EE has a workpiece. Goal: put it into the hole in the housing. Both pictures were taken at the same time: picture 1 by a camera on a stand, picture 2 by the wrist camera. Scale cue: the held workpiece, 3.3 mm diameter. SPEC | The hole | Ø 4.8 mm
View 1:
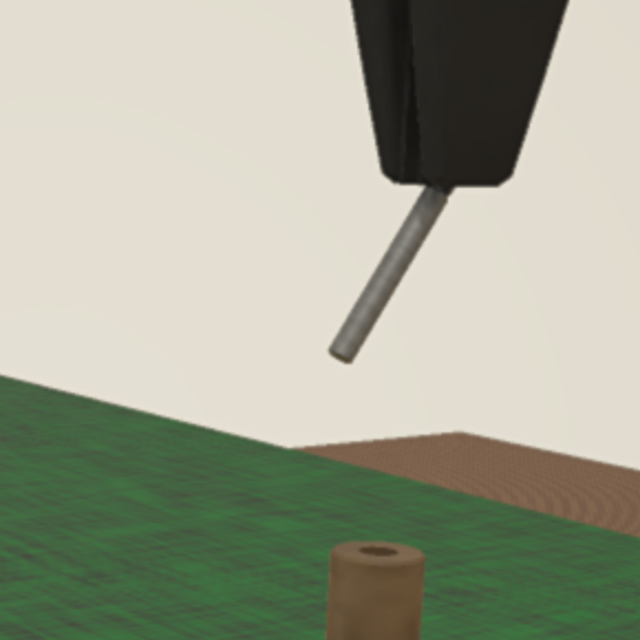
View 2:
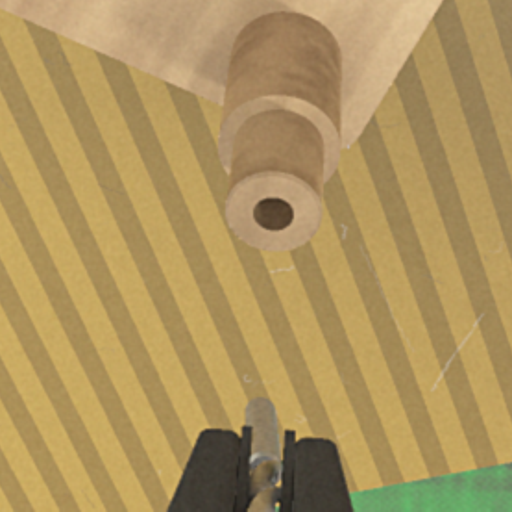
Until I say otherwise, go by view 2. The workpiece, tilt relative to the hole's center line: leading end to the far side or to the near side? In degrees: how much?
Far side, 32°
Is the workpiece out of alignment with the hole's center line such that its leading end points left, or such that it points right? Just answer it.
Left
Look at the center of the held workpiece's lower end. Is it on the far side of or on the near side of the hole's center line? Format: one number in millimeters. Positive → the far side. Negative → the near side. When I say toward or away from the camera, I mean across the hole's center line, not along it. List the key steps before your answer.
View 2: leading end at (260, 412), hole at (273, 214)
View 1: leading end at (338, 358), hole at (378, 551)
Let g be the gap along the axis, d the offset away from view 2's camera, and s the offset to the right in view 2
s ≈ 0.3 mm
In view 2 it looks 20.1 mm out along the axis: 0.6 g + 0.8 d = 20.1
In view 1 it looks 22.1 mm out along the axis: 0.97 g - 0.13 d - 0.18 s = 22.1
Solving: g = 23.8 mm, d = 7.3 mm
So: 7.3
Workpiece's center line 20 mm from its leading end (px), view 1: (426, 211)
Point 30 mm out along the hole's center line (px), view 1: (393, 303)
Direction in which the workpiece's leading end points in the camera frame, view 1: [-0.51, 0.86, 0.00]
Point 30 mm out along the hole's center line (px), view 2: (258, 401)
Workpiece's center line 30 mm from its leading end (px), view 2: (265, 495)
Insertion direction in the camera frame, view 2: [0.08, -0.44, 0.90]
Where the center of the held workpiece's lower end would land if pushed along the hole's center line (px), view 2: (271, 265)
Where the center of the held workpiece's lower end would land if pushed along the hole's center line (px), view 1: (327, 556)
